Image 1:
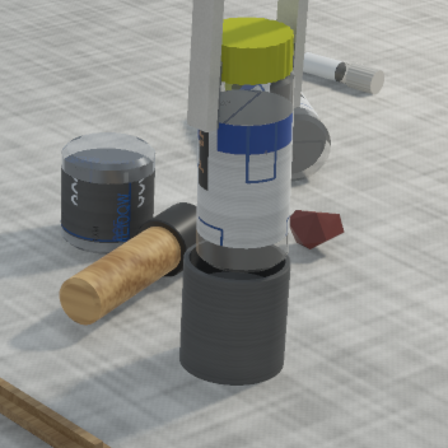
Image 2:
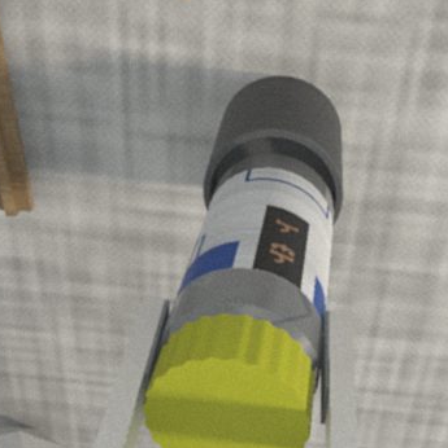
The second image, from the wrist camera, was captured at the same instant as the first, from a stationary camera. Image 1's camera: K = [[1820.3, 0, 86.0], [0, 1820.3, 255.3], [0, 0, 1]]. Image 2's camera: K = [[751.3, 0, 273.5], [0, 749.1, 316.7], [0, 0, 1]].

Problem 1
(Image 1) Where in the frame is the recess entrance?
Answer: (237, 258)

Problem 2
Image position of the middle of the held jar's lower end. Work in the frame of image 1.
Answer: (242, 254)

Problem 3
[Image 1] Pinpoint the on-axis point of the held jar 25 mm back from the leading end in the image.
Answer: (243, 185)

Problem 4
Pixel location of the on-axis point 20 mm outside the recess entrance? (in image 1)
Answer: (240, 203)

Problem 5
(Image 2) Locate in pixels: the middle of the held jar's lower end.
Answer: (273, 206)

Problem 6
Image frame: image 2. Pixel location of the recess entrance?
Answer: (272, 196)

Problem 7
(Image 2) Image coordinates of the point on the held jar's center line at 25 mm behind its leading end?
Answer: (262, 258)

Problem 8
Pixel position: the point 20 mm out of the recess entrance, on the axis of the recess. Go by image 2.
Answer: (267, 236)

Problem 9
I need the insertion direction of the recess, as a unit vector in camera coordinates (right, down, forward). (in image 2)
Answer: [0.06, -0.60, 0.80]

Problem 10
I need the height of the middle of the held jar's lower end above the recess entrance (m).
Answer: 0.002 m

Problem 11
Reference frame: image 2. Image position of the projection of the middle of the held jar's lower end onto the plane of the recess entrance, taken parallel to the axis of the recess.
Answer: (274, 202)

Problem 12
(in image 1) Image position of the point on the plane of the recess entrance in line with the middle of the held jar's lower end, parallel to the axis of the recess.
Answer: (241, 260)

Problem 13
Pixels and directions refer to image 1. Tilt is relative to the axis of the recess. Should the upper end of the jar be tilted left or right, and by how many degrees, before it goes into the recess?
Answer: Right, 2 degrees

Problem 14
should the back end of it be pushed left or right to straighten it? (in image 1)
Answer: right

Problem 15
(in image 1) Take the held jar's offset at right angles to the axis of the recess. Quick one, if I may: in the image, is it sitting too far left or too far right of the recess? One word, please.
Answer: right

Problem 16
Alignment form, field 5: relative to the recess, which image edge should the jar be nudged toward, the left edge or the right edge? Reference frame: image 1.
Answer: Left edge

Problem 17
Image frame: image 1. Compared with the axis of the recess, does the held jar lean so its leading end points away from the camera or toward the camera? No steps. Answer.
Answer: Away

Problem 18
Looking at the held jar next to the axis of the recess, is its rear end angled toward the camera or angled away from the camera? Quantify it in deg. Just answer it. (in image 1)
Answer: Toward, 2°
